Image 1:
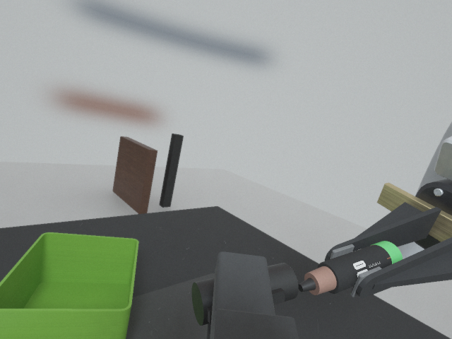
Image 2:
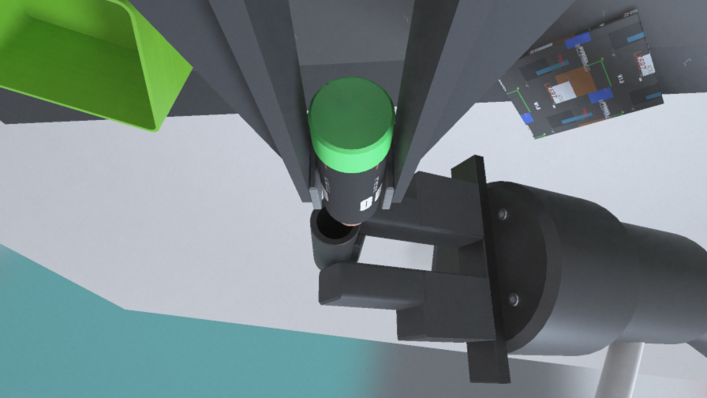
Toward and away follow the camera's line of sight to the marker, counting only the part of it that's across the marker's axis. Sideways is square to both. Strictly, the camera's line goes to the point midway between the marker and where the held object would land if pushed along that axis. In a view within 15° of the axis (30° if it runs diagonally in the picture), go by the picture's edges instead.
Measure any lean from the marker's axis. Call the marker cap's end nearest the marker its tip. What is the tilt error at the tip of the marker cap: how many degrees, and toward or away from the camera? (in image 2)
3° away from the camera
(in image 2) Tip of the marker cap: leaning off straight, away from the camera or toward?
Away
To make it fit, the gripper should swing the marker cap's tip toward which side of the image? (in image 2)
Left
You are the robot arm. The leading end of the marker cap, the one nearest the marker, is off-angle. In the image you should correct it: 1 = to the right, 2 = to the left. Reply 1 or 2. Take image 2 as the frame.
2
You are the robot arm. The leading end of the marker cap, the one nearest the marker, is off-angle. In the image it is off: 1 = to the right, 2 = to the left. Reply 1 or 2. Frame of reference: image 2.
1
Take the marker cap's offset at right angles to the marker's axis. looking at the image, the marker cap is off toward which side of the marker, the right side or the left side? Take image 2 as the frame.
the left side
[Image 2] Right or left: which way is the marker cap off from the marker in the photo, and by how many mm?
Left, 5.0 mm
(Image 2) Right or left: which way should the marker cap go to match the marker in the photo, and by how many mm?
Right, 5.0 mm
